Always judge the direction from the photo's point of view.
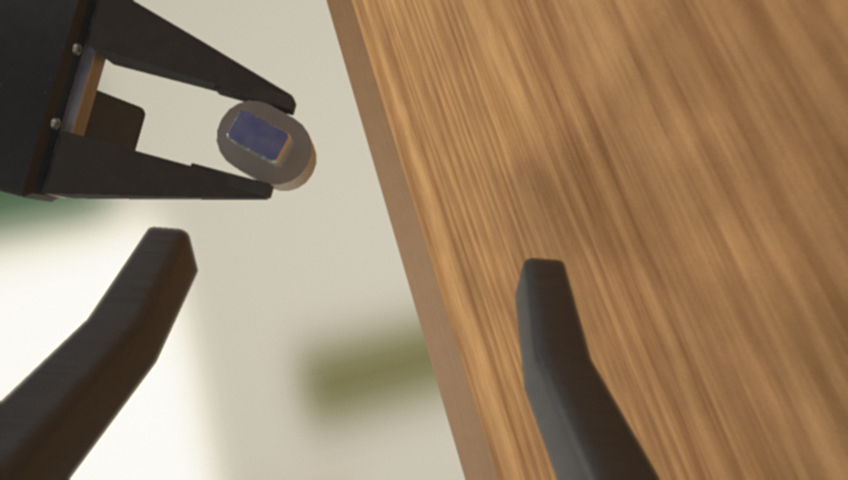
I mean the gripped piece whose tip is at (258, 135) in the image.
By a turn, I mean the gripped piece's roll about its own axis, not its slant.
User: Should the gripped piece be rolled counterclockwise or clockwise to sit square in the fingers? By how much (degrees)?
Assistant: Counterclockwise, 13°
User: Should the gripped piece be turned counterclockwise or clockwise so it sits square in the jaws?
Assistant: Counterclockwise
